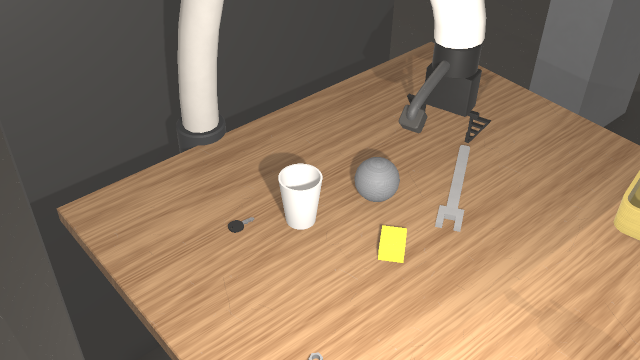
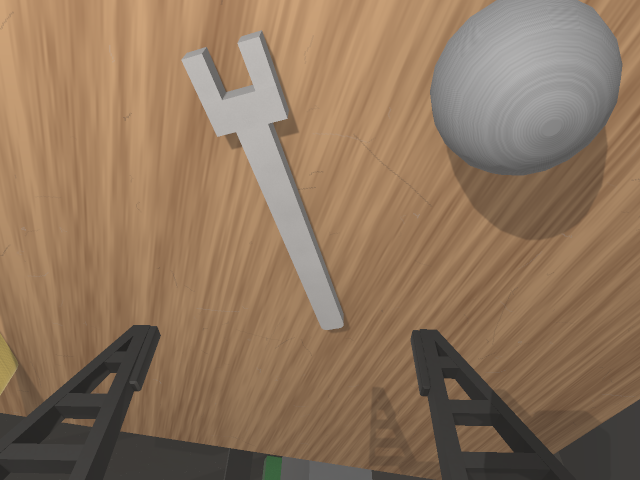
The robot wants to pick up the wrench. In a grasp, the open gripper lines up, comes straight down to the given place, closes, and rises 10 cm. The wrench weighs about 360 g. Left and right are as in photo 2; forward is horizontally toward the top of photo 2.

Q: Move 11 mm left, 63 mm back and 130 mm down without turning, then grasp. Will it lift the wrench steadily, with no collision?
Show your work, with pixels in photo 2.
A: Open fingertips: (232, 218) and (345, 219)
Their height above the table: 19 mm
Way in: clear.
Between the pads: nothing. They close 9 mm short of it.
Answer: No

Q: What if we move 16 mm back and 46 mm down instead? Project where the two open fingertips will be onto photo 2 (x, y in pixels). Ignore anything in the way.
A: (208, 255) and (386, 258)

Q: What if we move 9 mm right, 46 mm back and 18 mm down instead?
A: (228, 370) and (410, 373)

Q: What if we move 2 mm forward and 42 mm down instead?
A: (196, 223) and (393, 226)

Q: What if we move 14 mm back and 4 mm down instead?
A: (175, 347) and (402, 350)

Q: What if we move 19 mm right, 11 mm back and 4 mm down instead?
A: (240, 345) and (472, 348)

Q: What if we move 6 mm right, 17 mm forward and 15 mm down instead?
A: (185, 243) and (436, 247)

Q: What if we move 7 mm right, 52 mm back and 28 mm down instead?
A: (231, 356) and (401, 358)
